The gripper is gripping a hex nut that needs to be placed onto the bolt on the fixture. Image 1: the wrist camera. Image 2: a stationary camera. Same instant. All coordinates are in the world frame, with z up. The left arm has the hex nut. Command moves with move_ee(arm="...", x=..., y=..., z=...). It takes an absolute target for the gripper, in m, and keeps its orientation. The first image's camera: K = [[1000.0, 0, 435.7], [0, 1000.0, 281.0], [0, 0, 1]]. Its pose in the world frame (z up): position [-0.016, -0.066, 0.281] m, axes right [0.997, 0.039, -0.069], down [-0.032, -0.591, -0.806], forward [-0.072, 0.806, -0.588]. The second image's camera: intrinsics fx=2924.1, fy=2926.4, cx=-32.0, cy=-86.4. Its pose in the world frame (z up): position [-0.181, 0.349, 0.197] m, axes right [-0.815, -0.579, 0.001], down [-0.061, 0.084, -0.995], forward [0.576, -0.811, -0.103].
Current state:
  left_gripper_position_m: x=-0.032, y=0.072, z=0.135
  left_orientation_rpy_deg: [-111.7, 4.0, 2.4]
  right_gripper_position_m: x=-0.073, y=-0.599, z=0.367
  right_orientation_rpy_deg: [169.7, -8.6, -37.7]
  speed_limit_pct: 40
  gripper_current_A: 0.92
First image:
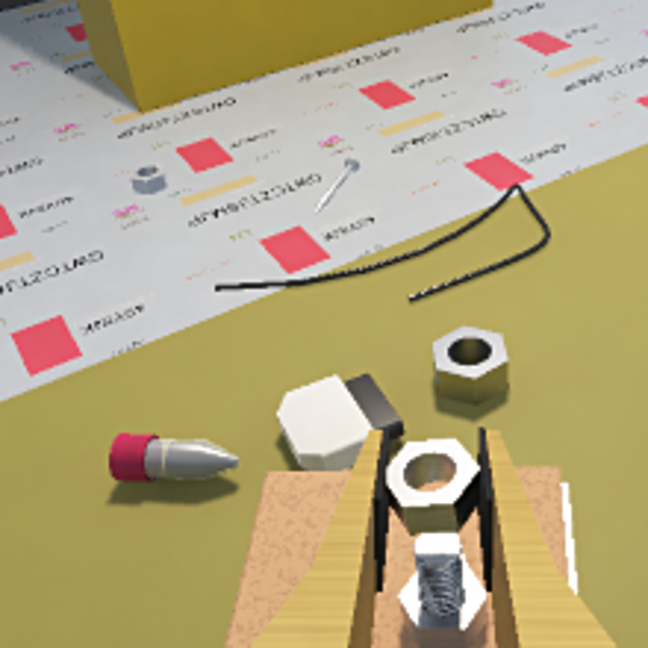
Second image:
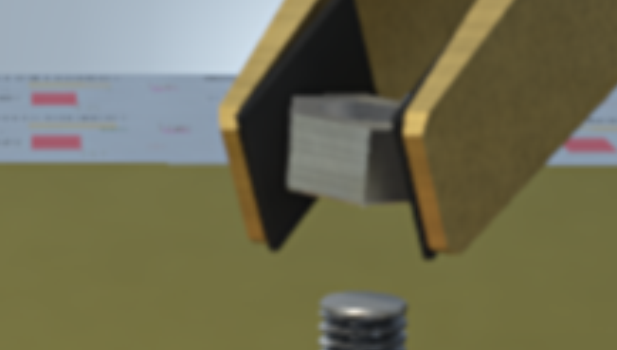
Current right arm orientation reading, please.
[169.7, -8.6, -37.7]
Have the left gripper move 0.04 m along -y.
move_ee(arm="left", x=-0.032, y=0.032, z=0.135)
